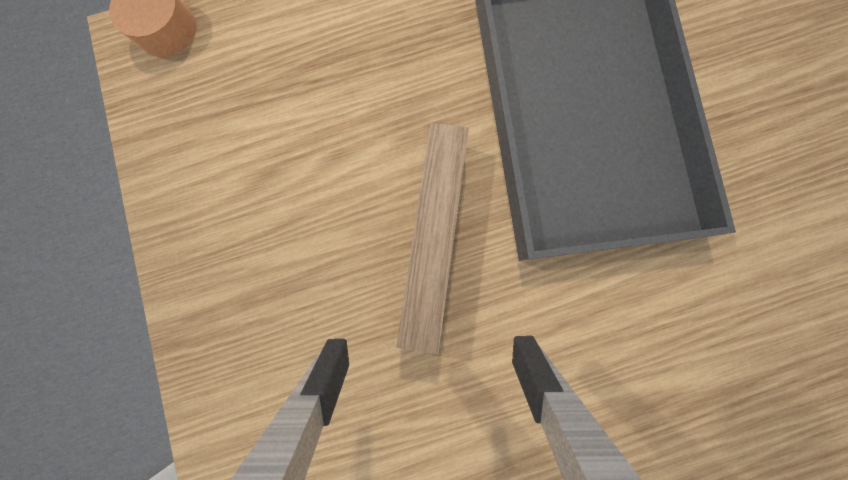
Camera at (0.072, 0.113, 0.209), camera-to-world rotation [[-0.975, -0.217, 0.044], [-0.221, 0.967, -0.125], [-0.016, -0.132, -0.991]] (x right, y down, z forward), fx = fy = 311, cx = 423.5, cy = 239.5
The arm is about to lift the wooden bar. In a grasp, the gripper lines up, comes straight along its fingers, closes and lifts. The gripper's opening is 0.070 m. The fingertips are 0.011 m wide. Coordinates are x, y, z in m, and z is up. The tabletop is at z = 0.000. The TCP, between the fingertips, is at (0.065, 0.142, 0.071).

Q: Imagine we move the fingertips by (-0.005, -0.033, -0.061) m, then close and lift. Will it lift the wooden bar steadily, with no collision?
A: Yes.

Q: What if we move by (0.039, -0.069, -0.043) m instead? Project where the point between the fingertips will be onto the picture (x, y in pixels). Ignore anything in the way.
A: (390, 203)

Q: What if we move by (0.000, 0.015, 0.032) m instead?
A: (420, 421)
